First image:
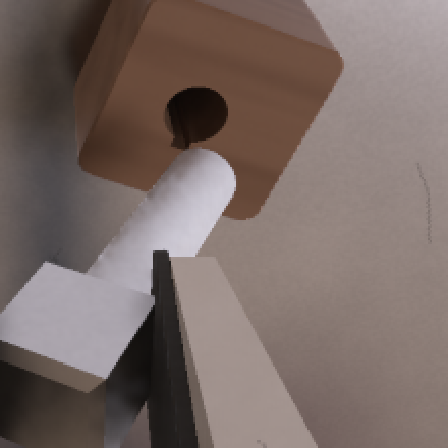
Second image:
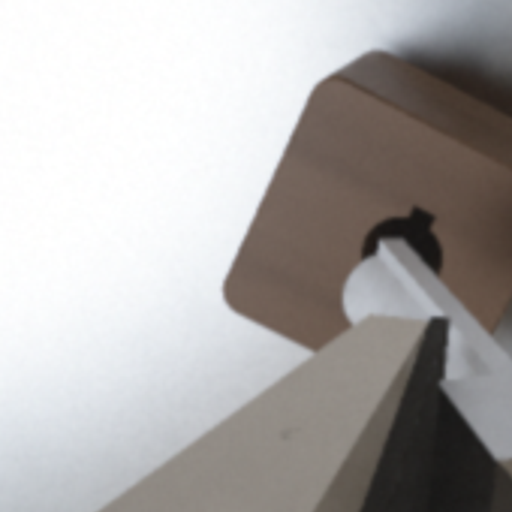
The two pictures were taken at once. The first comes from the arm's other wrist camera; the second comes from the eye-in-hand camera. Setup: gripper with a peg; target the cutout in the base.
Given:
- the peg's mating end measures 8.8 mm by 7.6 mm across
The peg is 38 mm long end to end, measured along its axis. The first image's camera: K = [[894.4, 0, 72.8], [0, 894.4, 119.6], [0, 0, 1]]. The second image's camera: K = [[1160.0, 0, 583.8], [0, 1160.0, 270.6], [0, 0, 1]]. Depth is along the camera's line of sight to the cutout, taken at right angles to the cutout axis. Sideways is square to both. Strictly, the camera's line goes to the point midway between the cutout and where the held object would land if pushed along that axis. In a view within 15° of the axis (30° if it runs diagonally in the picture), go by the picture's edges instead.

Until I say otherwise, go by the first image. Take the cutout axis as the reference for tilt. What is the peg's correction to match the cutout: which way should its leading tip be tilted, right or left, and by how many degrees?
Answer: Left, 27 degrees
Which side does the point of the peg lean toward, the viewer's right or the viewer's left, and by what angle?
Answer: The viewer's right, 27°
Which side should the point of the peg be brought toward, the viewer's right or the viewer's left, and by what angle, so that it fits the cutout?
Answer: The viewer's left, 27°
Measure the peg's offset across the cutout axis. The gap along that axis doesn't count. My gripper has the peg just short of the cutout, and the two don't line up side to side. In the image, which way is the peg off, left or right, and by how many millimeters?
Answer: Left, 1.2 mm
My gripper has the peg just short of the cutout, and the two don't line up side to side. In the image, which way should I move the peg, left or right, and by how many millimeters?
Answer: Right, 1.2 mm
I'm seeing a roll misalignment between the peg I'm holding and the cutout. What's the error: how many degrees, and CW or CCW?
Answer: 21° CCW
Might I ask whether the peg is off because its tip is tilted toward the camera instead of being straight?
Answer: No
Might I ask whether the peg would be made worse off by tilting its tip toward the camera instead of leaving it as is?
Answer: No
